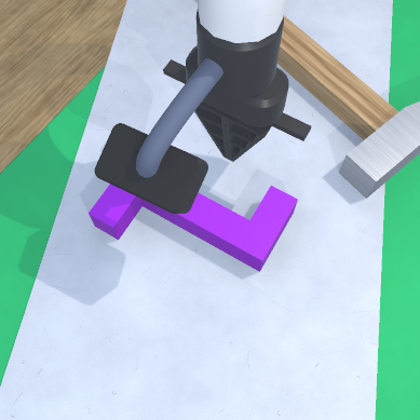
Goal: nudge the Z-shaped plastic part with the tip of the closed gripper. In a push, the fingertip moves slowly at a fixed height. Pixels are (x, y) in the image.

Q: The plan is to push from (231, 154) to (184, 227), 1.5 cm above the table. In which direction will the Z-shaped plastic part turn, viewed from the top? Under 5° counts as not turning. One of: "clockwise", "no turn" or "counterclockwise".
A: no turn
